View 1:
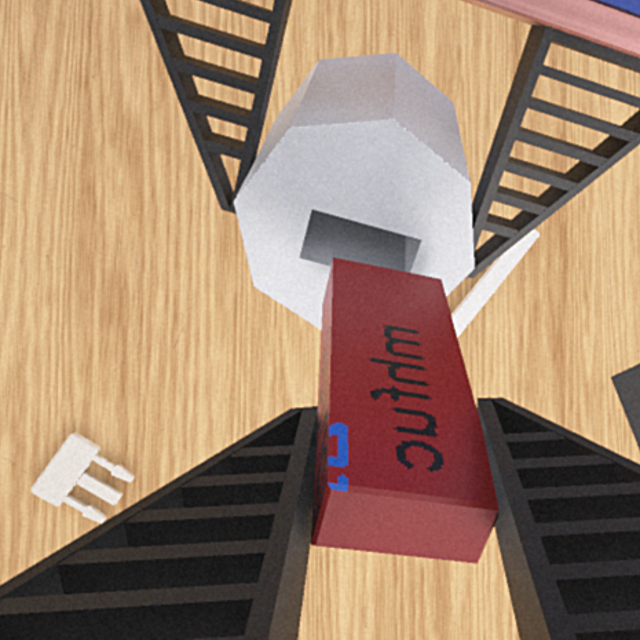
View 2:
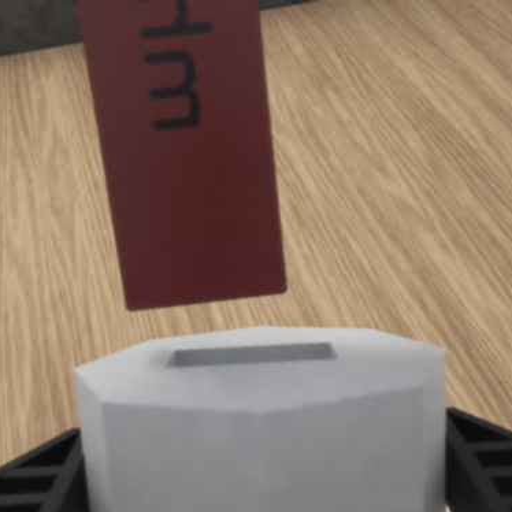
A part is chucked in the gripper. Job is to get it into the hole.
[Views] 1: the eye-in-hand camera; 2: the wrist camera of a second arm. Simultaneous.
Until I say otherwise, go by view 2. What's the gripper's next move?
Swing the part's tail end 4° to the right and 4° away from the viewer, pivoting on its leading end. Turn it 3° clockwise, as seen from its tail end. Shift the part 5 mm to the right and 3 mm toward the viewer. Then slide it straight in.

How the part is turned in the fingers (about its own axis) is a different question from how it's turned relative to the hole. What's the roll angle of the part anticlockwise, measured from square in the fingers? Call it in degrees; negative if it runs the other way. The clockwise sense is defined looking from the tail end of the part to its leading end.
-16

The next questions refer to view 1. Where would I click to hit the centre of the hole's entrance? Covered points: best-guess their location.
(360, 249)

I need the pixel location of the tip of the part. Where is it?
(381, 290)

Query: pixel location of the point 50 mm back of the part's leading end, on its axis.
(404, 506)

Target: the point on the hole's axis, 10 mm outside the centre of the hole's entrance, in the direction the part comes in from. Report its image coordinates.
(356, 277)

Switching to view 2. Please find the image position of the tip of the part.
(208, 296)

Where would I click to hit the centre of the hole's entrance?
(252, 354)

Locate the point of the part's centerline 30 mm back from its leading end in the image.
(173, 28)

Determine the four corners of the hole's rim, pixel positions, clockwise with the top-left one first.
(174, 350), (329, 342), (339, 358), (164, 368)

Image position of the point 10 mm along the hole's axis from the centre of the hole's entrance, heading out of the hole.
(247, 269)

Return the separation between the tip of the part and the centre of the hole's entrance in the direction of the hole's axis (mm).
7 mm

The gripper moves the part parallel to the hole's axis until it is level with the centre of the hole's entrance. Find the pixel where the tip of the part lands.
(211, 351)

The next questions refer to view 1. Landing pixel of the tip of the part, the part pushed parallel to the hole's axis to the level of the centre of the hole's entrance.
(382, 270)

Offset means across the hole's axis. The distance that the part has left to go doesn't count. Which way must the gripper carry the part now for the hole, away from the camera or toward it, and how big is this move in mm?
Toward the camera, 4 mm.
